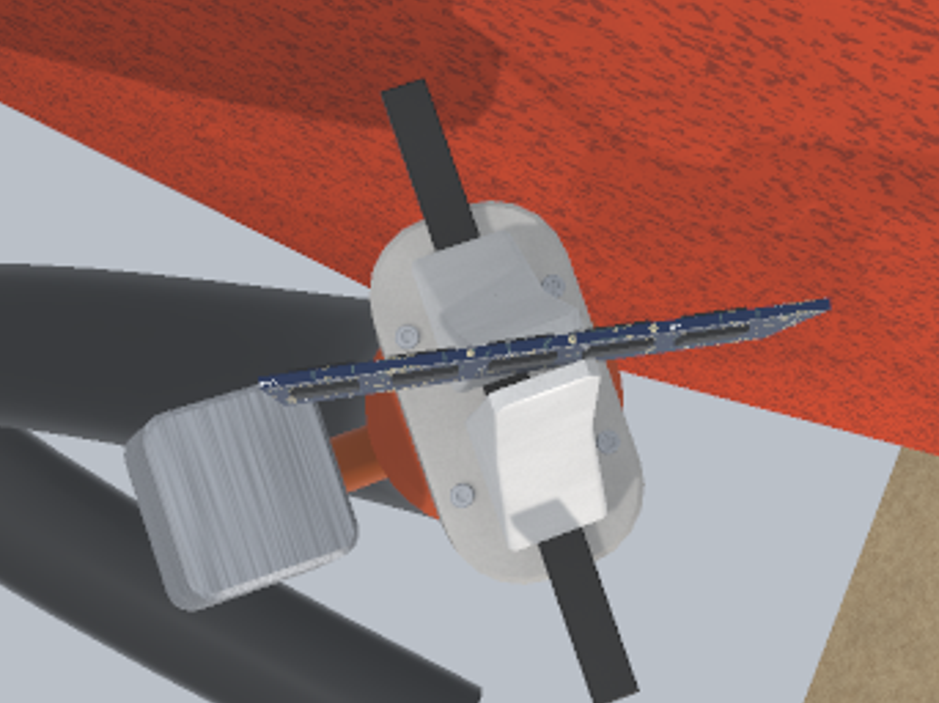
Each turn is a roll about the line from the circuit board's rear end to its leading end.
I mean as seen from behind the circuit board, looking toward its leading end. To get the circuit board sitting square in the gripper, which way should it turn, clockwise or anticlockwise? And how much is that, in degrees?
Clockwise, 12°
